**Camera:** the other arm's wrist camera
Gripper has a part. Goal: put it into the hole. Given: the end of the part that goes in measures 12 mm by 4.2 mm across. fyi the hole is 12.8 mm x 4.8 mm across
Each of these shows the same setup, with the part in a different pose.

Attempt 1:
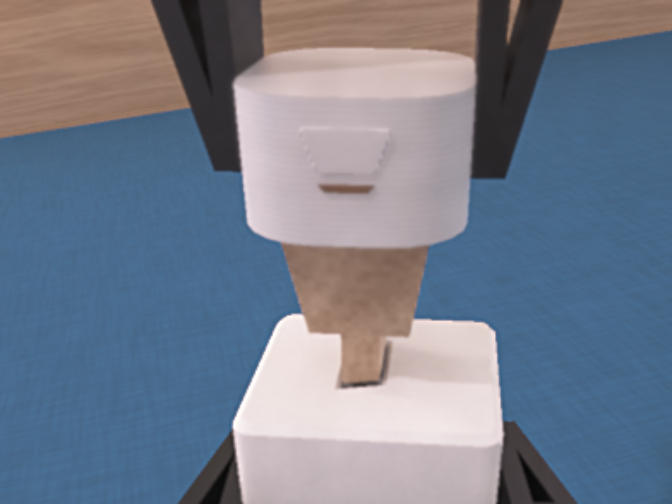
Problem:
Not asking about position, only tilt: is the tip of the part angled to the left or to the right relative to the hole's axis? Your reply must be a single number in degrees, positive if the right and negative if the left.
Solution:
0
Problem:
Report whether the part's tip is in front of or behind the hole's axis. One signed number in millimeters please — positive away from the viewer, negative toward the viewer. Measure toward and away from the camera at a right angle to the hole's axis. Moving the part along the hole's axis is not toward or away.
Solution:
0.0
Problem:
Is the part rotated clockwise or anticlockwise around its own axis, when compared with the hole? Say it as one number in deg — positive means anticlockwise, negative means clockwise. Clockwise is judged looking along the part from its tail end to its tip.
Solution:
0
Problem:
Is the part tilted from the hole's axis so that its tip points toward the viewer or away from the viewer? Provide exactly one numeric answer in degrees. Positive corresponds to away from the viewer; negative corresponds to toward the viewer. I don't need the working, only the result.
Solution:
0
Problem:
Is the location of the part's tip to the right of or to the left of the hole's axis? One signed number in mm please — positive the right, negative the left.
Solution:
0.0

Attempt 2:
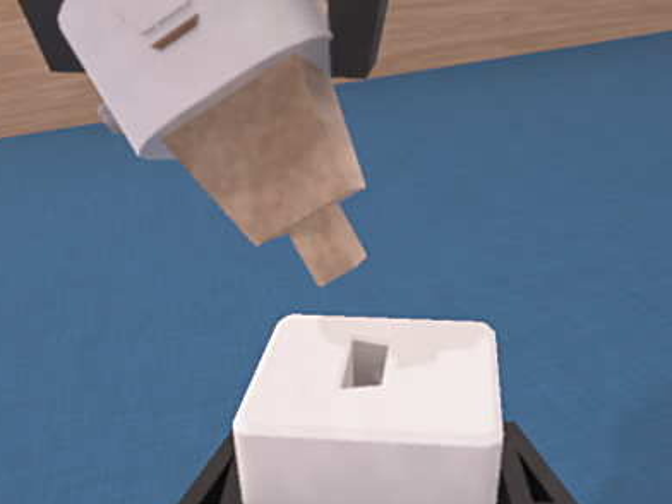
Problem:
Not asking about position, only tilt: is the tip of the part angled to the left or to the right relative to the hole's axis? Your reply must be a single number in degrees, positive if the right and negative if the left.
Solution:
29
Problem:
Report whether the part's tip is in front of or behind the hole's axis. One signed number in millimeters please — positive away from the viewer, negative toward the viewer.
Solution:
-2.0
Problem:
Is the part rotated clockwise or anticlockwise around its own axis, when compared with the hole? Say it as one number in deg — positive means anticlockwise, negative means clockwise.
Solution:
3
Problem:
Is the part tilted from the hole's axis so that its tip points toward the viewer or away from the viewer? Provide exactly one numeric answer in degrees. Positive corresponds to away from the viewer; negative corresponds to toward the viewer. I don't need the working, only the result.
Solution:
-20
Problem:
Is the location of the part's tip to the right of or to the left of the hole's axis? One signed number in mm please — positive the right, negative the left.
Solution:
-2.1

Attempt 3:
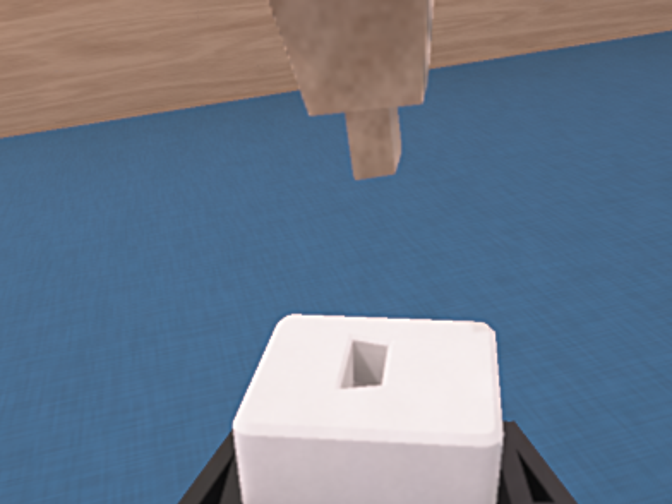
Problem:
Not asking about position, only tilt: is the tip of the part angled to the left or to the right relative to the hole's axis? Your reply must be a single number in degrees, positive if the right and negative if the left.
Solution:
7
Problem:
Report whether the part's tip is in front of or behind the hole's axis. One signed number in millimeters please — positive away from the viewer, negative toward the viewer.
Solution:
3.4
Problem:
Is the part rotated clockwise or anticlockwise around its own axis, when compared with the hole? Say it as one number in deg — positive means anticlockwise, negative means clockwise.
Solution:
0
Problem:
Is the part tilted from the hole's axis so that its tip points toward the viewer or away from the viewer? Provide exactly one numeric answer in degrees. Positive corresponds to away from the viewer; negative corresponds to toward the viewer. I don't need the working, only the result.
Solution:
-2
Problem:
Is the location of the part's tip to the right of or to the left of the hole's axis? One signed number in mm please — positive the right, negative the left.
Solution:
1.8

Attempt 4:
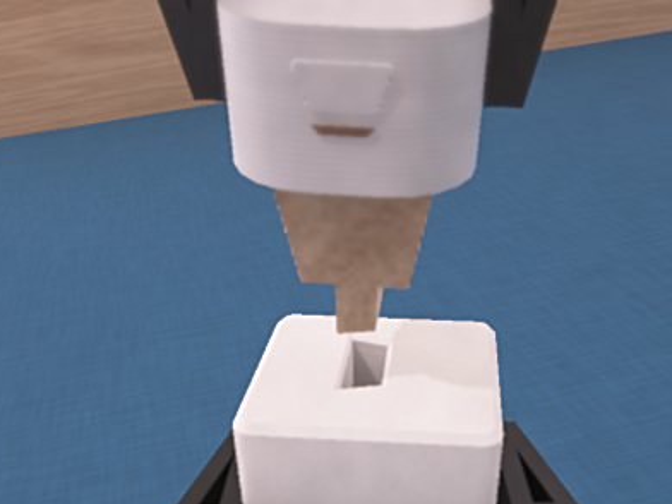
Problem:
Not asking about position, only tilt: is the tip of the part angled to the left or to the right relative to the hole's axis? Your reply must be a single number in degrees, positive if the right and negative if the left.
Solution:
-1
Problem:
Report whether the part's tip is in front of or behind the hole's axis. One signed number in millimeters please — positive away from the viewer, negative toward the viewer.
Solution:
-1.5
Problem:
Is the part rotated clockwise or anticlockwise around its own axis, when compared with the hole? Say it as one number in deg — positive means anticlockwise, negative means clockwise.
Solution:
0
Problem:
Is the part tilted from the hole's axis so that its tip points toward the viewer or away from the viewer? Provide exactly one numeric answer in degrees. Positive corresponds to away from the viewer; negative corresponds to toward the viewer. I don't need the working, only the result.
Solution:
7
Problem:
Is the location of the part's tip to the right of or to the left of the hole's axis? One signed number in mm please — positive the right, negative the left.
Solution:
-0.4

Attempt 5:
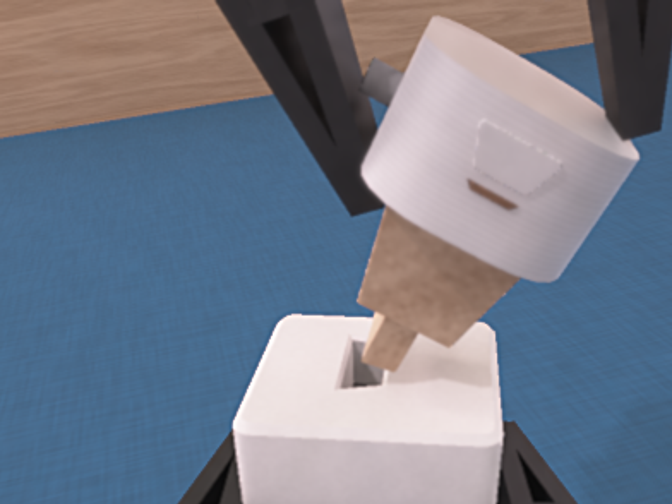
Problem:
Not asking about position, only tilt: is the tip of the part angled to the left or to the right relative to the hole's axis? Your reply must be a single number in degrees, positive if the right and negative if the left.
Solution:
-26
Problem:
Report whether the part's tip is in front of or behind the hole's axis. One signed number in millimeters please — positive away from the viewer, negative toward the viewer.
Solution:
-1.4
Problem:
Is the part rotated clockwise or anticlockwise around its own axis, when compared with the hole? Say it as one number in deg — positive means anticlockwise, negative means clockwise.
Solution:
-2
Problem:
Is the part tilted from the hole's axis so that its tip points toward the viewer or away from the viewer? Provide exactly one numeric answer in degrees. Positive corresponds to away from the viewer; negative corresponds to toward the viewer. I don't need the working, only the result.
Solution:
3
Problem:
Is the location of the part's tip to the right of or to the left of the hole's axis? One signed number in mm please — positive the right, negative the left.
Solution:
2.0

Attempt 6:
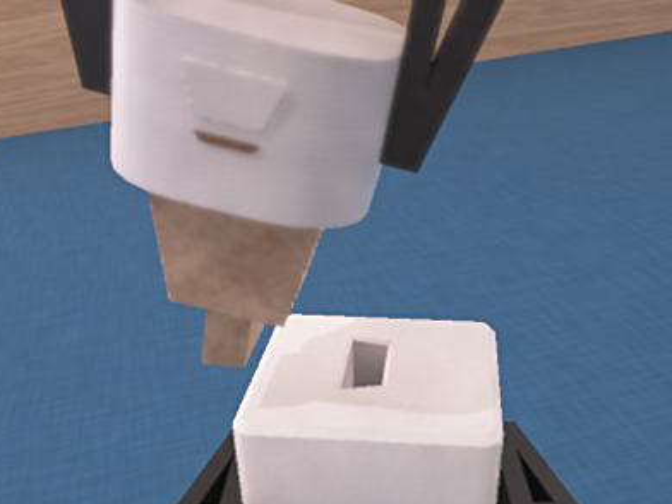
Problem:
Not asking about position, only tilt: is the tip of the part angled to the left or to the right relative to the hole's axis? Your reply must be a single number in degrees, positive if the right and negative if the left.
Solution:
-12
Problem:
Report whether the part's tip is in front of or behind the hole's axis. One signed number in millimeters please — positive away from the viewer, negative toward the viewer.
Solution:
-6.5
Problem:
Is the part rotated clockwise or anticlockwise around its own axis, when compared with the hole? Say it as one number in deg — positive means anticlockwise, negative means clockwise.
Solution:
0
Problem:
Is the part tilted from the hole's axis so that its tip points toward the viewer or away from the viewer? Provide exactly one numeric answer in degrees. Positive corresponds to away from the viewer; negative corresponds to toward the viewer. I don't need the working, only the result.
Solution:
3
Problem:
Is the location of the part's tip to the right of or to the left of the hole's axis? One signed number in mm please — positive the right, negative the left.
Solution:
-14.6

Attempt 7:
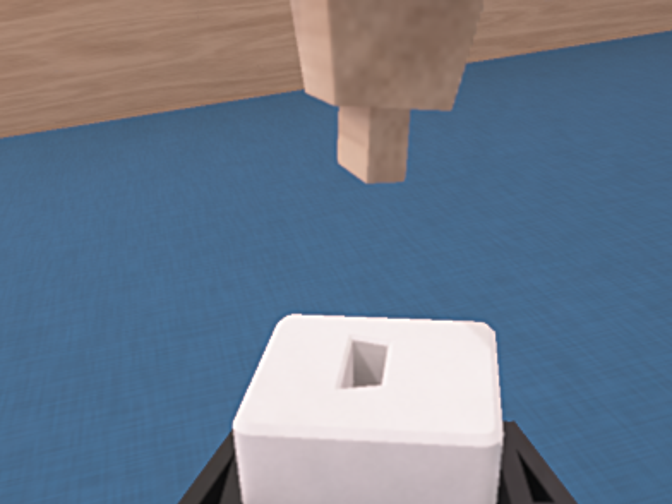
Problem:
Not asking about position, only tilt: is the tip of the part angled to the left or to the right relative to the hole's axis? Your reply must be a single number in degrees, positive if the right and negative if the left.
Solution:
-4
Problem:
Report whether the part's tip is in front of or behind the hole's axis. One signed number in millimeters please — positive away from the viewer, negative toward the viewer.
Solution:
-2.4
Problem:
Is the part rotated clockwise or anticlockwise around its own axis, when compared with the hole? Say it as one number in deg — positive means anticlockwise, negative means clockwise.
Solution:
21
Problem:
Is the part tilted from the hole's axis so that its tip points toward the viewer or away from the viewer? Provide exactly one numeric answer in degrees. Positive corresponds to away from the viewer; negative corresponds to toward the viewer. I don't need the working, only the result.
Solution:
-7
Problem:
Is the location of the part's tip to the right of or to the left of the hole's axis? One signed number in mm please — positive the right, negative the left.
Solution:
0.8

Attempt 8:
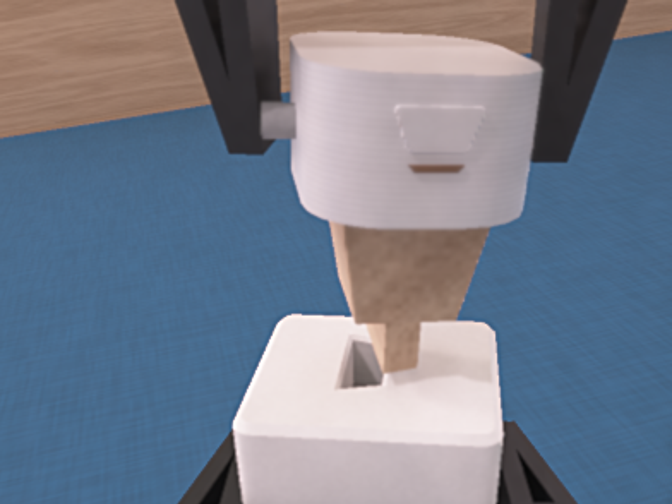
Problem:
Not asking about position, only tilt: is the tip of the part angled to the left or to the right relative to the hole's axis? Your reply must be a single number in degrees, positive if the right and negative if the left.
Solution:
-3
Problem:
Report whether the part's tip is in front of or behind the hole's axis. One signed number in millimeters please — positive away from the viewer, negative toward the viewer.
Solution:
-0.8
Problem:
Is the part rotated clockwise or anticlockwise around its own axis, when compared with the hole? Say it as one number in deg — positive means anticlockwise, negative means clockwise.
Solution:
15
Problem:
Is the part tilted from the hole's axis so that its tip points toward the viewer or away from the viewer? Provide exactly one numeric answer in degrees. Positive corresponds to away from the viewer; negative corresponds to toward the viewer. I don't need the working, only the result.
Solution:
-1
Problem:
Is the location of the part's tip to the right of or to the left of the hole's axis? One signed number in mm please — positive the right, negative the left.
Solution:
3.1
